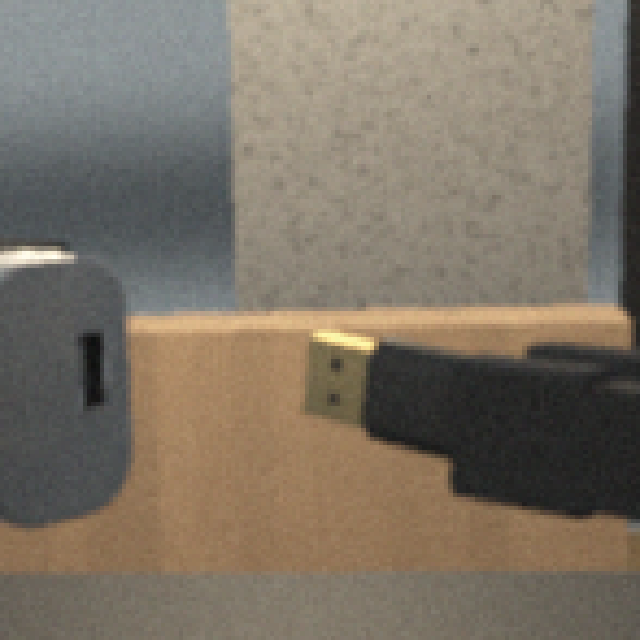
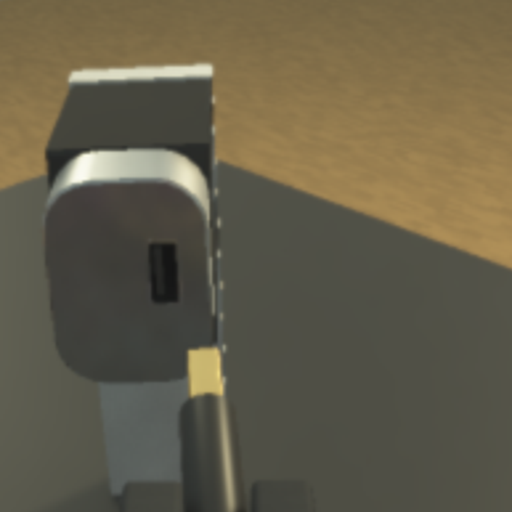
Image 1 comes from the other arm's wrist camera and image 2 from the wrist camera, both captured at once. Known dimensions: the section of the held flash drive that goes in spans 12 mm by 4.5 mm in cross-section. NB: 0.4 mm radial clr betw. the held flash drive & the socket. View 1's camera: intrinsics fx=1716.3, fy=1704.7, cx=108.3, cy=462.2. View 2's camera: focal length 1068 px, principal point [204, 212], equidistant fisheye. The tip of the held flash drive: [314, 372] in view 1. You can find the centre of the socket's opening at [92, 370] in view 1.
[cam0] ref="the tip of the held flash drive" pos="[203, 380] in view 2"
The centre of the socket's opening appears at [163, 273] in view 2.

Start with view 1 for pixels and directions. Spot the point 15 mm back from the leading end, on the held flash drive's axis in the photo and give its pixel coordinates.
[396, 392]
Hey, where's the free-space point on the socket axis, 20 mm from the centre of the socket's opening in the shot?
[176, 383]
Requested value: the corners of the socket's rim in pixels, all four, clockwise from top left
[78, 334], [102, 330], [106, 405], [82, 410]
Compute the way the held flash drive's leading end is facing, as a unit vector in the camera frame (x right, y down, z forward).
[-0.70, -0.23, 0.68]
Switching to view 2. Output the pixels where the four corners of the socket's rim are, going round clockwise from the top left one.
[147, 243], [175, 242], [179, 302], [152, 303]
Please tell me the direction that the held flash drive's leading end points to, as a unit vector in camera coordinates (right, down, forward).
[-0.05, -0.49, 0.87]
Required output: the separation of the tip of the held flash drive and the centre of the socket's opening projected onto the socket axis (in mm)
42
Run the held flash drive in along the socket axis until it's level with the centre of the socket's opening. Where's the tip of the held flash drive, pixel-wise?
[204, 257]
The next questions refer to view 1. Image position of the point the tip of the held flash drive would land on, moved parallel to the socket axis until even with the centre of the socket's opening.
[126, 346]
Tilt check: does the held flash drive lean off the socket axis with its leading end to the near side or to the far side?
near side
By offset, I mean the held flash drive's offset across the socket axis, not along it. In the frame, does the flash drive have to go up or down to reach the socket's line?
It has to go down in the frame.
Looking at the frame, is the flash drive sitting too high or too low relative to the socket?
Too high
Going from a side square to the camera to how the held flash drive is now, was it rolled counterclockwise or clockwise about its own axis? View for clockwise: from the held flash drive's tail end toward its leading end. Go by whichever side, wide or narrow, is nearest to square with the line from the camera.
counterclockwise
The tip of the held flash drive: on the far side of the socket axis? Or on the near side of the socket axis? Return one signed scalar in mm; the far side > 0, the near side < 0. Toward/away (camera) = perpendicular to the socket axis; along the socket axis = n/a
+7
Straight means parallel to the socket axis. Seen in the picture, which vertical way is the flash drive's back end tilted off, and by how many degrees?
Down, 5°
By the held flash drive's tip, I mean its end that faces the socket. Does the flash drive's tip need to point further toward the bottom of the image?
Yes
